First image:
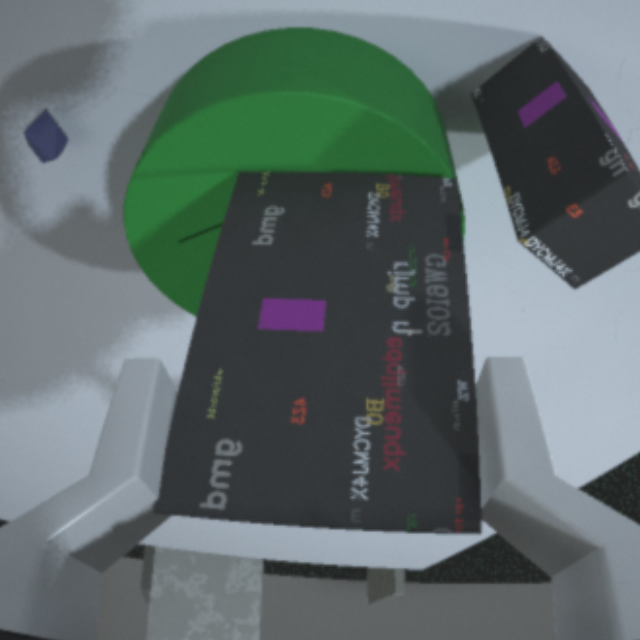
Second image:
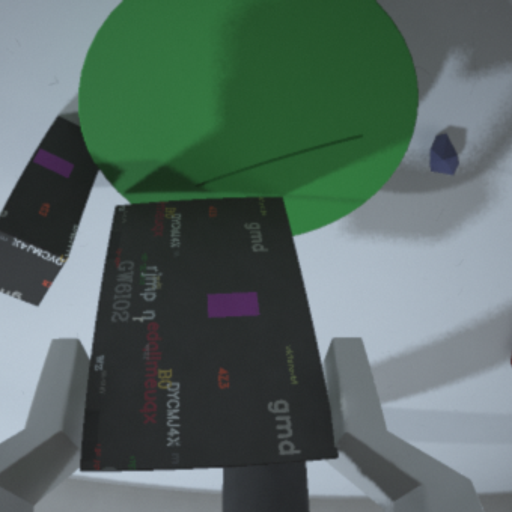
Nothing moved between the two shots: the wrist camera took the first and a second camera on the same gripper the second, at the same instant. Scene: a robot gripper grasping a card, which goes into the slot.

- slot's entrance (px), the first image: [257, 210]
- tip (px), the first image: [346, 173]
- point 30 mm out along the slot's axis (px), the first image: [243, 294]
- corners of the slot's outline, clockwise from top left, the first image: [179, 239], [345, 177], [347, 180], [182, 242]
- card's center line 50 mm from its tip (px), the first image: [330, 339]
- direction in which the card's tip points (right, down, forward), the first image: [0.06, -0.87, 0.49]
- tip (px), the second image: [198, 199]
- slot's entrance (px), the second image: [276, 159]
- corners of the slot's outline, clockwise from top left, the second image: [198, 183], [359, 134], [359, 138], [199, 186]
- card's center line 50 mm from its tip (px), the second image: [202, 324]
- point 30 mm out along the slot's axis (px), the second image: [287, 221]
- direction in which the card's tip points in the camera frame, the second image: [-0.06, -0.85, 0.52]
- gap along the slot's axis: 2.7 mm
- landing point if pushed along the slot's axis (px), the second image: [199, 194]
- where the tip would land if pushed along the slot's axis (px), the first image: [346, 167]
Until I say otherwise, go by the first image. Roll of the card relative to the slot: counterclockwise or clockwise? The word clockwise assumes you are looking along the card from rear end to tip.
clockwise
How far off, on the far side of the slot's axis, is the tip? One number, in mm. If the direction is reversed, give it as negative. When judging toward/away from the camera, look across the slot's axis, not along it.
-17.3
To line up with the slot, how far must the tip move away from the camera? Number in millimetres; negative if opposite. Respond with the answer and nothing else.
+17.3
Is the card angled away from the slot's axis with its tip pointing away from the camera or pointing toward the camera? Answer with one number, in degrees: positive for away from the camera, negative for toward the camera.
-1
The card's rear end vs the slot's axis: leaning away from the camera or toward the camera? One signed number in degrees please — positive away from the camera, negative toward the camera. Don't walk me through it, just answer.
+1
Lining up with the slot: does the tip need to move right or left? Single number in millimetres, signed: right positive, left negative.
-21.9
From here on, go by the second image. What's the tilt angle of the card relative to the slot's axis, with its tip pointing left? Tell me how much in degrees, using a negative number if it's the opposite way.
+3
